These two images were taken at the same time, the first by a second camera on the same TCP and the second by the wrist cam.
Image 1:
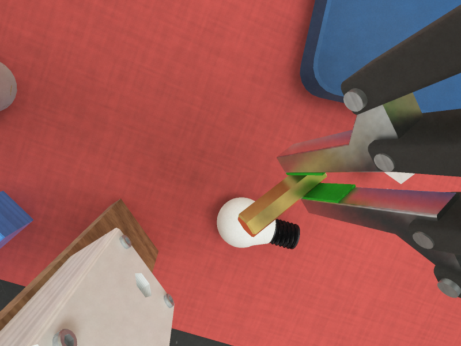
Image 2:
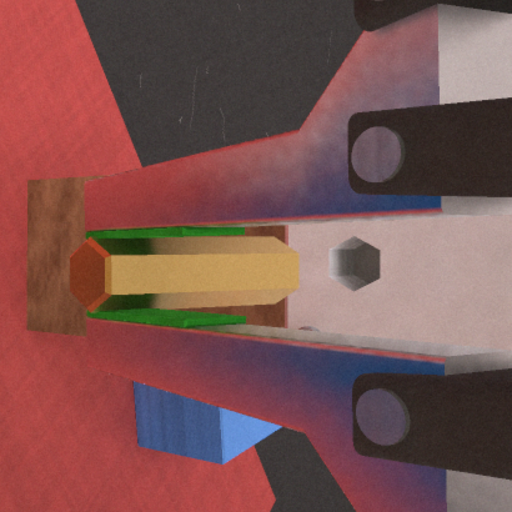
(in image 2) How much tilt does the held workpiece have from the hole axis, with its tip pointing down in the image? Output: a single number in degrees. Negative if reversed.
+1

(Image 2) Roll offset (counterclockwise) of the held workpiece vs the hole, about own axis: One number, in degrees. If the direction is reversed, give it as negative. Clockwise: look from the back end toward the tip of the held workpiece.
+2

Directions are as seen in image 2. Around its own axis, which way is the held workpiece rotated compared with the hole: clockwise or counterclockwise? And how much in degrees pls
Counterclockwise, 2°

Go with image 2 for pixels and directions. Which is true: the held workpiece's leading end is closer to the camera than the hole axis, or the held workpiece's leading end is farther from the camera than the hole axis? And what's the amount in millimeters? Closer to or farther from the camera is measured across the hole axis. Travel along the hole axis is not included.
Closer, 4.8 mm

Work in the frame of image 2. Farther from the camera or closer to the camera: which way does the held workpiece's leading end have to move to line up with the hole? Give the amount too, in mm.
Farther, 4.8 mm

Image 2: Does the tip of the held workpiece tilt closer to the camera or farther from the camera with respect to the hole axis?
Closer

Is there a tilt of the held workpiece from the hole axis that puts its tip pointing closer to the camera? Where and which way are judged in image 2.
Yes
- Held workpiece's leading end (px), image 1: x=245, y=226
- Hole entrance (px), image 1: x=143, y=284
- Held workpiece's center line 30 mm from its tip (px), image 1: x=308, y=176
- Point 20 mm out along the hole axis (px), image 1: x=191, y=254
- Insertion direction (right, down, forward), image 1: [-0.85, 0.53, 0.00]
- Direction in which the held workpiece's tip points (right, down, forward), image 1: [-0.78, 0.56, -0.28]
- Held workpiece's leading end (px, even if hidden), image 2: x=277, y=270
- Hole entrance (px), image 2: x=354, y=263
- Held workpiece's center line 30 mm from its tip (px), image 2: x=114, y=274
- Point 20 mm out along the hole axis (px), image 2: x=307, y=266
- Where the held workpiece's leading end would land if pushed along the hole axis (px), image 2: x=382, y=264
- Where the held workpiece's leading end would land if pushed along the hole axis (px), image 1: x=141, y=292
